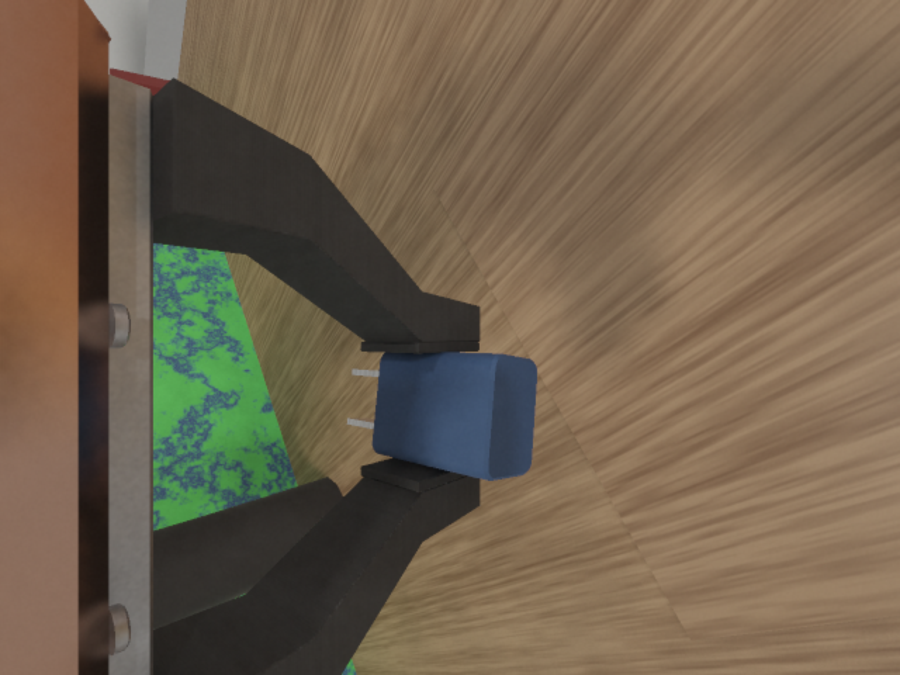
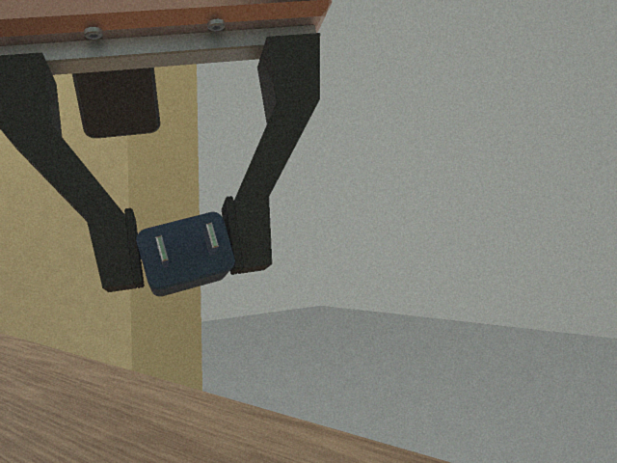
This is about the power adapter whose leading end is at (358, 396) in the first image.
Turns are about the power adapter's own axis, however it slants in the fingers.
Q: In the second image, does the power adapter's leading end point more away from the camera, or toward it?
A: Toward

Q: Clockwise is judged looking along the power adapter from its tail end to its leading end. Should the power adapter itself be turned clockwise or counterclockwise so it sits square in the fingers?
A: Counterclockwise

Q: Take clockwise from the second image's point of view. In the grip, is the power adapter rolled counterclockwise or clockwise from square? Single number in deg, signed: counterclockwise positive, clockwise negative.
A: 7

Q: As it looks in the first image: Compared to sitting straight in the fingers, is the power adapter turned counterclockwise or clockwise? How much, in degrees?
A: 7° clockwise
